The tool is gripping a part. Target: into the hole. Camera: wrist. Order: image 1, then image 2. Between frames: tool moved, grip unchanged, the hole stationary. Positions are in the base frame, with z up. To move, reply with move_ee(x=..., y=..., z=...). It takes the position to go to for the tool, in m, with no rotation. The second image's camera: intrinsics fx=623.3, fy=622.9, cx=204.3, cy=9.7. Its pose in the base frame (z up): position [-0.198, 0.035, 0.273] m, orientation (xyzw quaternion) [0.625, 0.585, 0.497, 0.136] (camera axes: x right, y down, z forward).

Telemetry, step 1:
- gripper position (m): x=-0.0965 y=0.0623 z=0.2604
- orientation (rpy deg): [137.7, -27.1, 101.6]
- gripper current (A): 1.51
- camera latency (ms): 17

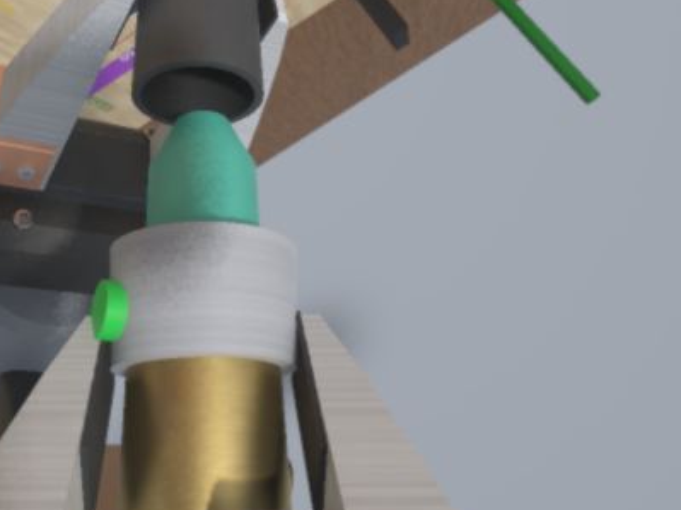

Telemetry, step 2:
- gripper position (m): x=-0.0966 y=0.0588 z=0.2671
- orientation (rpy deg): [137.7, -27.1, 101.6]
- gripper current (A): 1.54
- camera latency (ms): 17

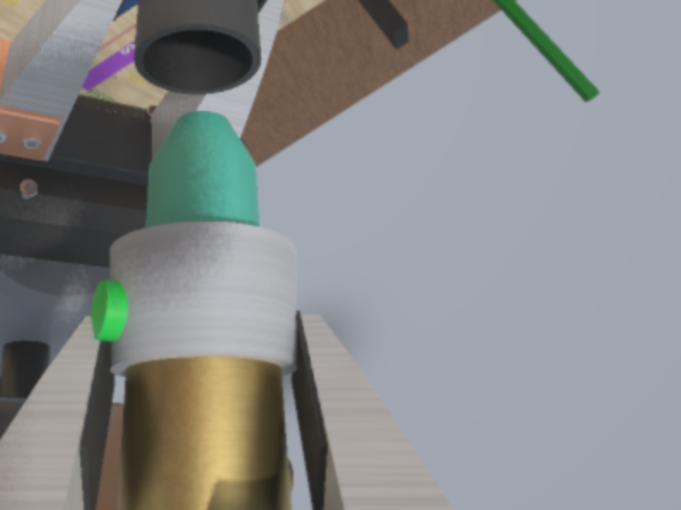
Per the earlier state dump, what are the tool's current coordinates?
x=-0.0966 y=0.0588 z=0.2671
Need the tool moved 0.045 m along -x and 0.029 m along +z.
move_ee(x=-0.1416, y=0.0588, z=0.2961)
